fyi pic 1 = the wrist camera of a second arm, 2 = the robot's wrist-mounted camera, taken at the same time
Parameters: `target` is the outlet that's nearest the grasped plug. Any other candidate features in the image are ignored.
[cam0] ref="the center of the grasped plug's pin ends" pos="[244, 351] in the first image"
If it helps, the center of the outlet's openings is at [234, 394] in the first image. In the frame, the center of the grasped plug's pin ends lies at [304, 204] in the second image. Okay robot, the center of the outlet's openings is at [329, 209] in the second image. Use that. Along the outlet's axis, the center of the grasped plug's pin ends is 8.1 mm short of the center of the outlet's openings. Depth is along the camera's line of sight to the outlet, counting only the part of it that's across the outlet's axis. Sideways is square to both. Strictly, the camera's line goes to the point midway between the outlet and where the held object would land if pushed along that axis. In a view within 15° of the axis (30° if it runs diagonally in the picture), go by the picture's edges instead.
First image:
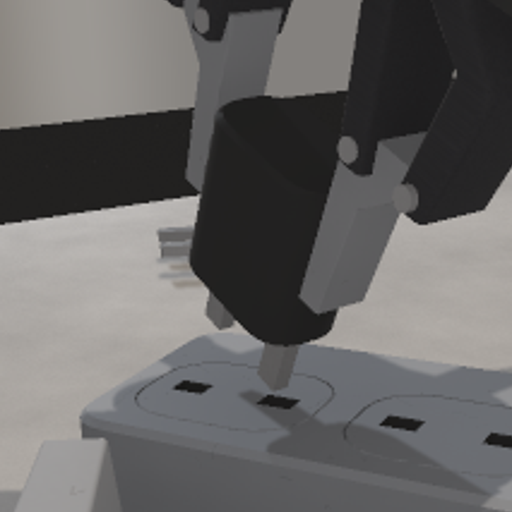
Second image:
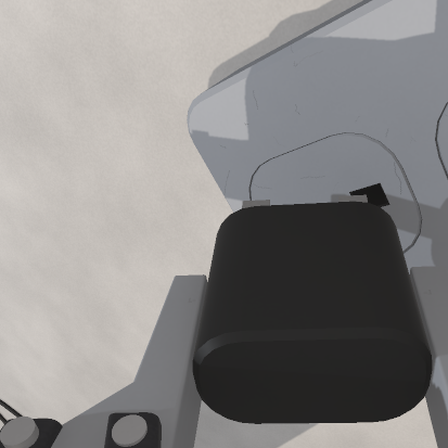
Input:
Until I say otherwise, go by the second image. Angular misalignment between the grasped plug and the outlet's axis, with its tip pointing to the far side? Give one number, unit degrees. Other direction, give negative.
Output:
+13
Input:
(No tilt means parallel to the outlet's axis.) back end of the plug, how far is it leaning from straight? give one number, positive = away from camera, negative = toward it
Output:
-13°
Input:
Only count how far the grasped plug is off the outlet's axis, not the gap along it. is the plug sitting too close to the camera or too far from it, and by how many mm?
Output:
too close to the camera, 2.8 mm
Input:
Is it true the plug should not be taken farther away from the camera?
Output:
No
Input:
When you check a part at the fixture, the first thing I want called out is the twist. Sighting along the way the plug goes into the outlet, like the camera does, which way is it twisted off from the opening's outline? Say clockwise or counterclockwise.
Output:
clockwise
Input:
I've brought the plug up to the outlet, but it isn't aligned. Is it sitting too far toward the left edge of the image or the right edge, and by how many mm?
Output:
The left edge, 5.6 mm
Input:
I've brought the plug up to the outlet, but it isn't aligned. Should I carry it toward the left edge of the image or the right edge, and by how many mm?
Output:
The right edge, 5.6 mm
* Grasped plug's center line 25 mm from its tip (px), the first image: [267, 262]
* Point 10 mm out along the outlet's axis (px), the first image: [232, 352]
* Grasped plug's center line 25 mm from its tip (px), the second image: [306, 270]
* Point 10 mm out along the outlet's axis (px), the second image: [314, 230]
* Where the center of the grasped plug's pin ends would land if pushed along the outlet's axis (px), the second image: [317, 188]
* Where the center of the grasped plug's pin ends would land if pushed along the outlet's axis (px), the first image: [245, 384]
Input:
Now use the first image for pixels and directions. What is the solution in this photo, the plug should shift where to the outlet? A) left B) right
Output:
A
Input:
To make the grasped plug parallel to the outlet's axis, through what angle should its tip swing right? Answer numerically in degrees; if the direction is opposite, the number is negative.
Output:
+12
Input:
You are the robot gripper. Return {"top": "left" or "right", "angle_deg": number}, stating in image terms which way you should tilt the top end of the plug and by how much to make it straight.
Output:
{"top": "left", "angle_deg": 12}
